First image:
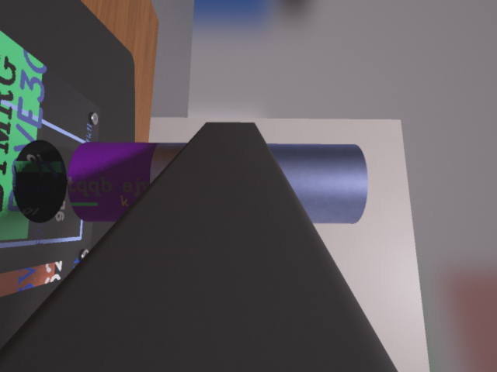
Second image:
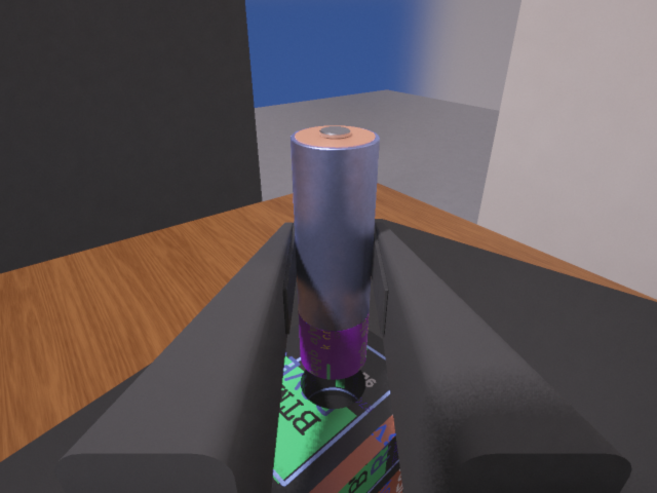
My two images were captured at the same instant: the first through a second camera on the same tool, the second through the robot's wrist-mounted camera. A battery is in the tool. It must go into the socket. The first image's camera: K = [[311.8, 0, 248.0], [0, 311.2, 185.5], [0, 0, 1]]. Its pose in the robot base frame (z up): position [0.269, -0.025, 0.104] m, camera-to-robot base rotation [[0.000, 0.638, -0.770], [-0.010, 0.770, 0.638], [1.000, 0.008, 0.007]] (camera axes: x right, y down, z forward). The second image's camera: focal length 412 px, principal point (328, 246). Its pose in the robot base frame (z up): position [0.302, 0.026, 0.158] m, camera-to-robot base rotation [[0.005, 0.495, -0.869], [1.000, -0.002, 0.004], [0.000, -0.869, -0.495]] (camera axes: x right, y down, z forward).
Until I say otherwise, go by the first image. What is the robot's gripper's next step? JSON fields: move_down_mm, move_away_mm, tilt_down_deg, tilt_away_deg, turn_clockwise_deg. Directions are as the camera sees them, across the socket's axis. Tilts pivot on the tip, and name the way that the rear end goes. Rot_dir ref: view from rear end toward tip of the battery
{"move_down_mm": 0.0, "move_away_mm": 0.0, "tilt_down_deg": 0, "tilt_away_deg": 0, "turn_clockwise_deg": 0}
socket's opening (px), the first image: (43, 181)
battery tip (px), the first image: (88, 181)
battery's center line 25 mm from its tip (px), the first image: (183, 182)
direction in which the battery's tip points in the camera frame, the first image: [-1.00, -0.01, -0.01]
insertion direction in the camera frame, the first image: [-1.00, -0.01, -0.01]
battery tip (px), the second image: (333, 355)
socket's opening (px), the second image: (333, 381)
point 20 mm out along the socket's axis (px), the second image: (333, 336)
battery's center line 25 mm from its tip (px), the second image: (333, 291)
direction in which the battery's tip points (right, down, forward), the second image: [0.00, 0.87, 0.49]
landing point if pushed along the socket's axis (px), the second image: (333, 381)
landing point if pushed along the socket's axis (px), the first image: (43, 181)
